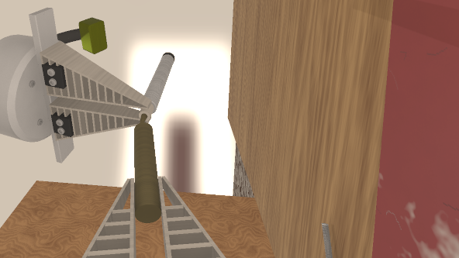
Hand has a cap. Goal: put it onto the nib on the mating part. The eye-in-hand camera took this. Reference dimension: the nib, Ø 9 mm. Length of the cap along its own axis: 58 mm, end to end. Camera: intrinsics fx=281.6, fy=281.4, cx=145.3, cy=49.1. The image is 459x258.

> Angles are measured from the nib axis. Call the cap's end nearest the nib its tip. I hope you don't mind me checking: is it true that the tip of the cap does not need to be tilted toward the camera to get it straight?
No

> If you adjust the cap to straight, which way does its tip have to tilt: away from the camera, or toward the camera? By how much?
Toward the camera, 6 degrees

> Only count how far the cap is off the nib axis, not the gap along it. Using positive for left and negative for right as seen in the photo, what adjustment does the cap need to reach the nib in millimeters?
+3 mm

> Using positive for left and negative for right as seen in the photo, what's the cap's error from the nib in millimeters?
-3 mm

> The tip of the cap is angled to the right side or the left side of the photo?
It is angled to the left side.

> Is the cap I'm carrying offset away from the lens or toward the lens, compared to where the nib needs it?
It's offset toward the lens.
